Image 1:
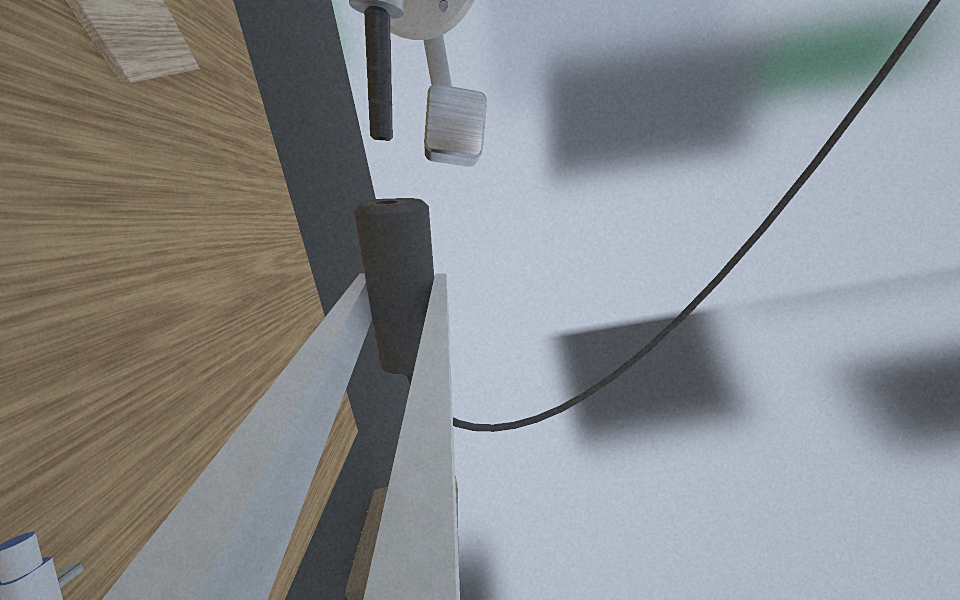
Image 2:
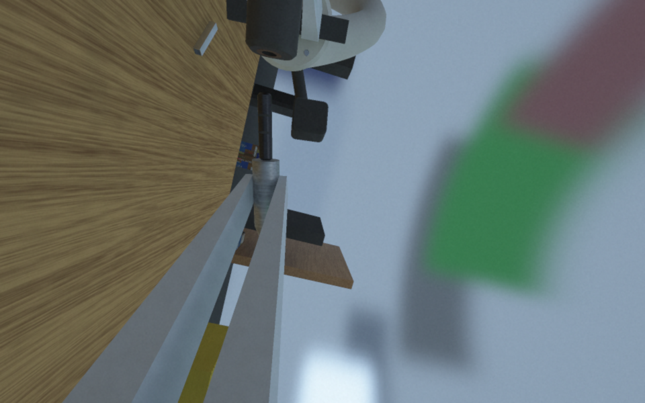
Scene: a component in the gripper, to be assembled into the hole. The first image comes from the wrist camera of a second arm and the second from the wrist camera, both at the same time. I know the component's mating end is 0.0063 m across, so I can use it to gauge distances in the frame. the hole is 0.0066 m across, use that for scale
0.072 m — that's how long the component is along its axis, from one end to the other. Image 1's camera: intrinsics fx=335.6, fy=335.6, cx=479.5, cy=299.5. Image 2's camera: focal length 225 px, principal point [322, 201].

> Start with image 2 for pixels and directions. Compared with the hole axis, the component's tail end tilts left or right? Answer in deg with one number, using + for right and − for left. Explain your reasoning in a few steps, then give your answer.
Tip at [264, 93]
50 mm back along its center line: [266, 198]
If it were straight, that would be at [257, 197]
The difference has a component of 9.6 px right
At about 1.99 px/mm, that's 9.6 / 1.99 = 4.8 mm
Its tail end leans asin(4.8 / 50) = 6° that way, so its tip points left
Final answer: 6
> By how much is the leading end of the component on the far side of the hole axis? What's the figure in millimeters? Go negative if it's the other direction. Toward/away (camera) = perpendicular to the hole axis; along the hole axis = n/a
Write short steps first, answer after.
Image 2: tip at [264, 93], hole at [269, 53]
Image 1: tip at [381, 140], hole at [386, 202]
Let g be the gap along the axis, d the offset away from image 2's camera, and s the offset to the right in image 2
s ≈ -0.8 mm
In image 2 it looks 15.5 mm out along the axis: 0.97 g + 0.23 d = 15.5
In image 1 it looks 0.8 mm across the axis (right is positive): -0.38 d + 0.92 s = 0.8
Solving: g = 16.9 mm, d = -4.0 mm
Final answer: -4.0
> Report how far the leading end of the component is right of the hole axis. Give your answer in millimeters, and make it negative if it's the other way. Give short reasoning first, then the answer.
Tip at [264, 93], hole at [269, 53]
Gap along the axis ≈ 16.9 mm
Pushed straight in, it lands at [267, 50]
Its miss has a component of 1.9 px left
Scale that way ≈ 2.4 px/mm
Offset = 1.9 / 2.4 = 0.8 mm
Final answer: -0.8
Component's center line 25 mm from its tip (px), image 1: [377, 33]
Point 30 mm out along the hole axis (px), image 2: [264, 123]
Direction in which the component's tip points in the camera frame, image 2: [0.05, -0.95, -0.30]
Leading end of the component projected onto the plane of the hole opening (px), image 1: [389, 200]
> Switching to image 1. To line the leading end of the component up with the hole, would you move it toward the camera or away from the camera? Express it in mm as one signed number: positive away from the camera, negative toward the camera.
-4.0
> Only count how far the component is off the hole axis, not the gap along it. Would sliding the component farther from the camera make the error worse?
Yes
